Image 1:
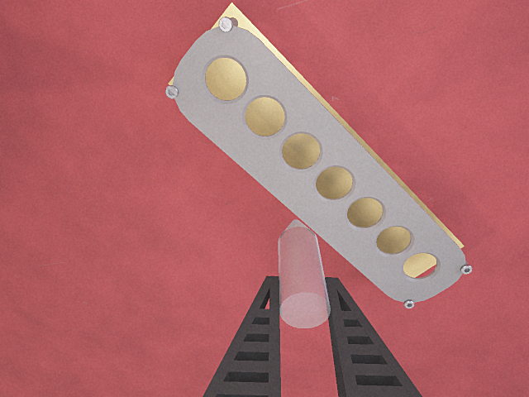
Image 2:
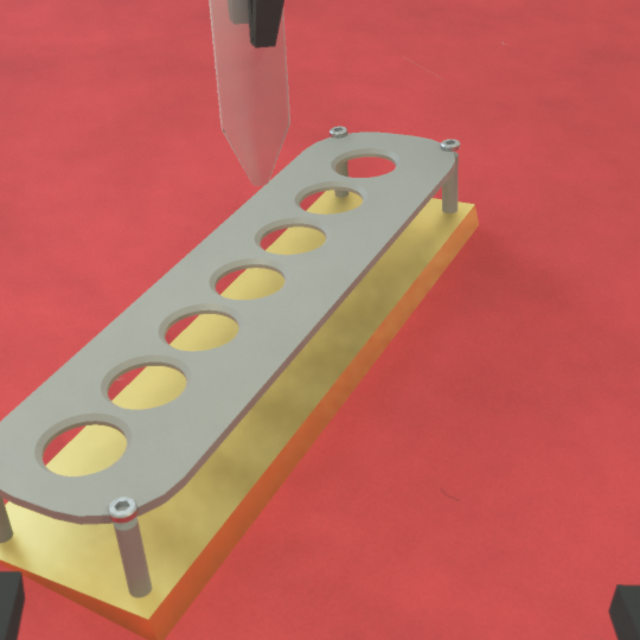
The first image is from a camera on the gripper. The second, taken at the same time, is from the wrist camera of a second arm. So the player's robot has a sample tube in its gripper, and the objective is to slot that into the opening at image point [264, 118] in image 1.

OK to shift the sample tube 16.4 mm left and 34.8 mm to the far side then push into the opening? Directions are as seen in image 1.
Not yet. That move goes the wrong way. Swing the sample tube's back end 2° left, pivoting on its tip. Move the sample tube 16.4 mm left and 34.8 mm to the near side. Then guide it straight in.
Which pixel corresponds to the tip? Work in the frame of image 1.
[295, 223]
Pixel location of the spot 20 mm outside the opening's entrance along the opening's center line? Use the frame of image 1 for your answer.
[261, 130]
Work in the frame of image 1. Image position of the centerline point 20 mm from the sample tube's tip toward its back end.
[298, 252]
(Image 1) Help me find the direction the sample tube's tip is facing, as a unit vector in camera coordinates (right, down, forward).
[0.02, -0.49, 0.87]
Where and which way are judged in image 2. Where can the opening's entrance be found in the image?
[146, 381]
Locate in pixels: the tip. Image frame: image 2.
[260, 182]
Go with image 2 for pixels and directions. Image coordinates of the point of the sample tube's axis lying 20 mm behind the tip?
[253, 98]
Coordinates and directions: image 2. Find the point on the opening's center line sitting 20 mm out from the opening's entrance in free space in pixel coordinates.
[132, 309]
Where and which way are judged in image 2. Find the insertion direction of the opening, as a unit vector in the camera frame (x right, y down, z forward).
[0.12, 0.83, 0.55]
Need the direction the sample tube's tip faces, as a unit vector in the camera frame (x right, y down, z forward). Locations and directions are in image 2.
[0.10, 0.85, 0.52]
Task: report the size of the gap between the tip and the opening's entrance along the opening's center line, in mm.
36.7
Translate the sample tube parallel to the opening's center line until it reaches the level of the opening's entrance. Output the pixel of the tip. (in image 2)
[273, 316]
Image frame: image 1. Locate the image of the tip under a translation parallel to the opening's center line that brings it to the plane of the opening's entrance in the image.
[294, 186]
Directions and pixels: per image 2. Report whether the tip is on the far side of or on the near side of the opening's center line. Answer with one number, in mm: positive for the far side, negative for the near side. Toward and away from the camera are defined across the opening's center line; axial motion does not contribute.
20.1
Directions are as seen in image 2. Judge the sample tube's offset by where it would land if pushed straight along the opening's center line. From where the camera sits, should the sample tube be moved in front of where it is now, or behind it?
in front
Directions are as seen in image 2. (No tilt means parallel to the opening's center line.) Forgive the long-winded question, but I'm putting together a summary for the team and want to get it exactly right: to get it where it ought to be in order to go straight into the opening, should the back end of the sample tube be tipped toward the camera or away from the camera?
Toward
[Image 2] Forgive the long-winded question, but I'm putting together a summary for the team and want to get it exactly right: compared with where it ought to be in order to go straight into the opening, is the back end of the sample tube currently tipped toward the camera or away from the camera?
Away
